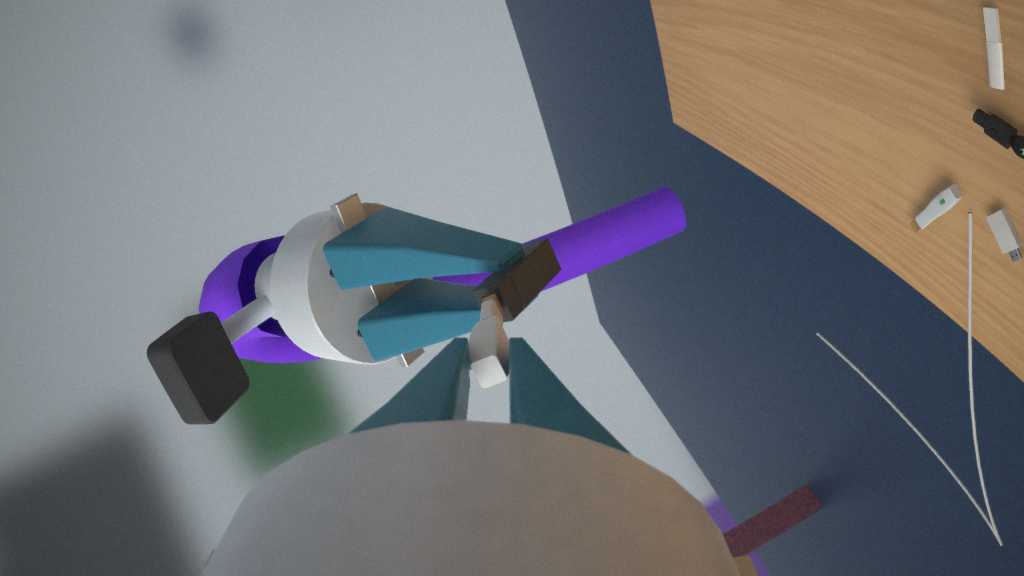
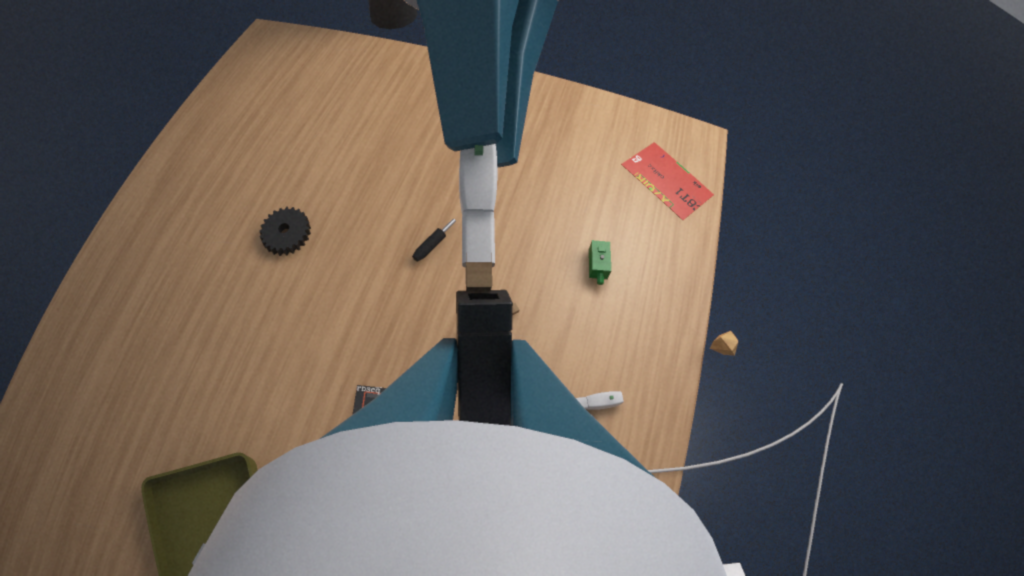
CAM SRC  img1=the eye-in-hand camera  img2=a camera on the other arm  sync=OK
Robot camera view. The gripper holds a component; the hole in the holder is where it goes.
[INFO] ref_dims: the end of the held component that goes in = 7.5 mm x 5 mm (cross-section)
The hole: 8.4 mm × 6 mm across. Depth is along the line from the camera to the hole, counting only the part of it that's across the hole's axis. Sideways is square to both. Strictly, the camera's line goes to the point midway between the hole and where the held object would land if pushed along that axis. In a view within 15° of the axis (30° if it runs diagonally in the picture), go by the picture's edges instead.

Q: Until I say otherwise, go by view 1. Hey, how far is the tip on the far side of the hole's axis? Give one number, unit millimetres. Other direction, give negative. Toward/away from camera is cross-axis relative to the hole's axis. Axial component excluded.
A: -2.4
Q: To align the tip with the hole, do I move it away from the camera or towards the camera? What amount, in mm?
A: 2.4 mm away
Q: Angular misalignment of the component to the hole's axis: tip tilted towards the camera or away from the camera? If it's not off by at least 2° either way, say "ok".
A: away
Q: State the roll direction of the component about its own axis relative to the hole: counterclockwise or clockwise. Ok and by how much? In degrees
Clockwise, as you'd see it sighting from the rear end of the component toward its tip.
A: 1° clockwise
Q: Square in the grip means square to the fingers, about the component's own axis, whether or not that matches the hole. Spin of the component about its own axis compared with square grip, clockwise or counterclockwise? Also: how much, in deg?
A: 23° counterclockwise
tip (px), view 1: (492,304)
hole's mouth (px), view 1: (491,305)
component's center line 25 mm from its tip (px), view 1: (491,332)
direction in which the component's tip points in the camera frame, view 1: [-0.01, -0.35, 0.94]
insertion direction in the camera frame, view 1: [0.49, -0.48, 0.73]
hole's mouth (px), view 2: (483,296)
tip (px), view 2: (478,289)
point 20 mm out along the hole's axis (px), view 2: (484,227)
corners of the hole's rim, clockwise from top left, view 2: (468,293), (497,292), (499,298), (469,299)
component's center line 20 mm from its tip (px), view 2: (478,225)
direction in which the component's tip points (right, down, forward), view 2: [0.03, 0.96, -0.27]
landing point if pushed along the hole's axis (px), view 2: (478,294)
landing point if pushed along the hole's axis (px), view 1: (494,302)
